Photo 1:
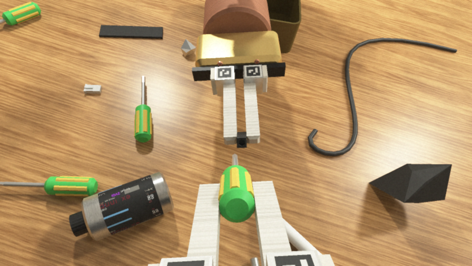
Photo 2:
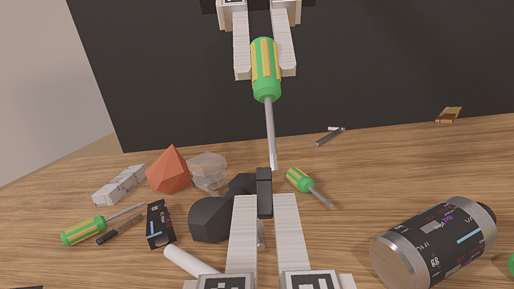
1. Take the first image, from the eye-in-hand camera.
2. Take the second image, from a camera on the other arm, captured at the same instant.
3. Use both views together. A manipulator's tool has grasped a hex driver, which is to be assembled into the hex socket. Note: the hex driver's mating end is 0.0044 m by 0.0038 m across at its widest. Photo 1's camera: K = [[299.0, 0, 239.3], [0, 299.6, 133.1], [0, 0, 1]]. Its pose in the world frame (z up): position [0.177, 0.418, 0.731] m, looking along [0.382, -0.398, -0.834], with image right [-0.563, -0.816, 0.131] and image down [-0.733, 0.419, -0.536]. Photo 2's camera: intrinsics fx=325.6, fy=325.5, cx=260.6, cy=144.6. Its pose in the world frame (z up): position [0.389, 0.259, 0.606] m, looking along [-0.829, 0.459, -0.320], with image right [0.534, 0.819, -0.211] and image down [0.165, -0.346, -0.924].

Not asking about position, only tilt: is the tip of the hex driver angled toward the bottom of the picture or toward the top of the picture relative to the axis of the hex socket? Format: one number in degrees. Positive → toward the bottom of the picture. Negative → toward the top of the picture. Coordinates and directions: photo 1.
-1
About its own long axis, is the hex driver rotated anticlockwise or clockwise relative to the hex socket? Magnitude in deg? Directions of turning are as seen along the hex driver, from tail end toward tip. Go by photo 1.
Can't tell exactly from this view: probably between 26 degrees clockwise and 14 degrees anticlockwise. A closer look or another angle would help.
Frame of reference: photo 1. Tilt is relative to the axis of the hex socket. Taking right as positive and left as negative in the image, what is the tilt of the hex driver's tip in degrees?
-3°
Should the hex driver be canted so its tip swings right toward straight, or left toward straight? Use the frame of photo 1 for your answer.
Right
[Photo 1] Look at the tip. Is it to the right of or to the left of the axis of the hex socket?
left
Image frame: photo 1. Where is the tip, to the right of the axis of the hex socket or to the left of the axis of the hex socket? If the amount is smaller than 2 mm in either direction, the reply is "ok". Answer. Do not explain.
left
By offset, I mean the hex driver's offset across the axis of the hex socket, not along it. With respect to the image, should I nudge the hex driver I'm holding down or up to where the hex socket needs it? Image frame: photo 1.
up
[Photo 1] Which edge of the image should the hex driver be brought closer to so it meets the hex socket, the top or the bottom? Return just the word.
top
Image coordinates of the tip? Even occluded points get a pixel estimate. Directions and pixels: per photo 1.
[234, 156]
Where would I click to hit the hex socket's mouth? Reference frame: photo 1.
[241, 142]
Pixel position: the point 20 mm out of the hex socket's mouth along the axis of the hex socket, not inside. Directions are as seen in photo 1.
[241, 148]
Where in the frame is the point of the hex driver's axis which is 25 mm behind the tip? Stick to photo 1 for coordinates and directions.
[235, 166]
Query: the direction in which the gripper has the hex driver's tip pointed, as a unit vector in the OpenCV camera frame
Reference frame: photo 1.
[-0.03, -0.19, 0.98]
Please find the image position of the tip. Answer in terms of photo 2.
[274, 171]
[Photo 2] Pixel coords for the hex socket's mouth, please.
[263, 169]
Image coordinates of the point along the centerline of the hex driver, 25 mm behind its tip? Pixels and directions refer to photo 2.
[270, 130]
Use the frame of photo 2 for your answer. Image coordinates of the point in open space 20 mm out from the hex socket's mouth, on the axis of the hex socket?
[262, 133]
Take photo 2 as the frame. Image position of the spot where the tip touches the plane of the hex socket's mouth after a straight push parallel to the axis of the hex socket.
[274, 175]
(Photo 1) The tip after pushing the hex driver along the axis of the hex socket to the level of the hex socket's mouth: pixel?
[234, 155]
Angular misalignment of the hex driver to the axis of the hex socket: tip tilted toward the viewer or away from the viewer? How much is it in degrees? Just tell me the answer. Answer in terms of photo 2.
1 degree toward
